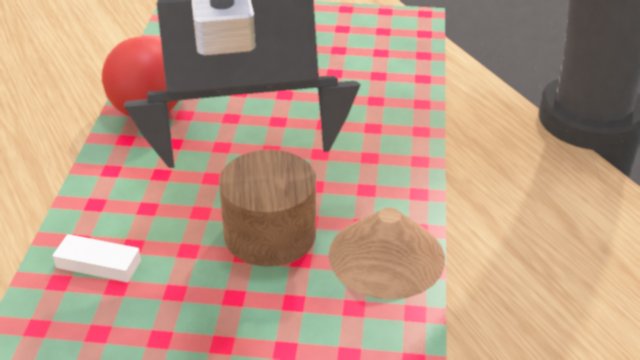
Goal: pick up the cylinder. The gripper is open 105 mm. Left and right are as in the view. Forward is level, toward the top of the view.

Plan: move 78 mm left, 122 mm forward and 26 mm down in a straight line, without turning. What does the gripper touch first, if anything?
Nothing
